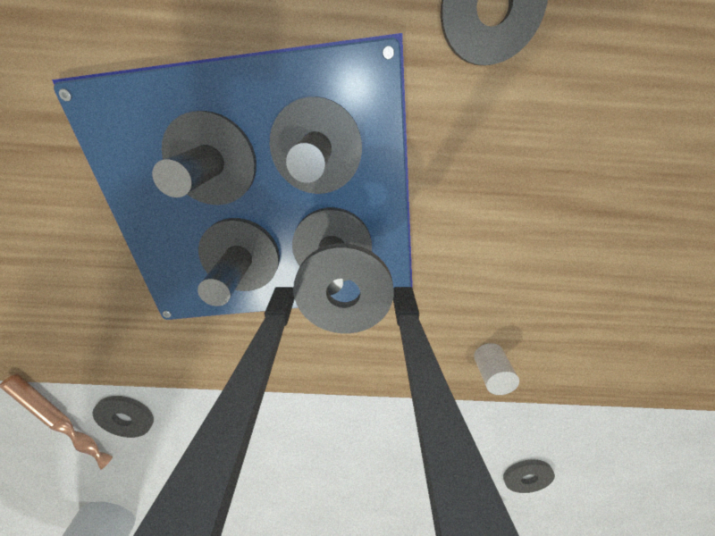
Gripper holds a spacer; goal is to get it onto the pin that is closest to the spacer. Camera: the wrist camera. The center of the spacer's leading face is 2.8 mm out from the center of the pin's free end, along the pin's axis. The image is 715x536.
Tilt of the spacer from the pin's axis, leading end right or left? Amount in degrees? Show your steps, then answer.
Leading end at [344, 287]
10 mm back along its center line: [342, 300]
If it were straight, that would be at [343, 300]
The difference has a component of 0.9 px left
At about 2.36 px/mm, that's 0.9 / 2.36 = 0.4 mm
Its back end leans asin(0.4 / 10) = 2° that way, so its leading end points right
Final answer: 2 degrees right
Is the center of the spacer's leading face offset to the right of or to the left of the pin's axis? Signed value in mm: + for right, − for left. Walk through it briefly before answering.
Leading end at [344, 287], pin at [326, 282]
Gap along the axis ≈ 2.8 mm
Pushed straight on, it lands at [344, 284]
Its miss has a component of 17.7 px right
Scale that way ≈ 2.19 px/mm
Offset = 17.7 / 2.19 = 8.1 mm
Final answer: 8.1
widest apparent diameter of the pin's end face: 32 px
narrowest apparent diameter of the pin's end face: 27 px
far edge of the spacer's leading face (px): [339, 326]
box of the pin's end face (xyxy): [310, 267, 342, 295]
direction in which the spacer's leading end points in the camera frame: [0.04, -0.46, 0.89]
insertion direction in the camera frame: [0.00, -0.47, 0.88]
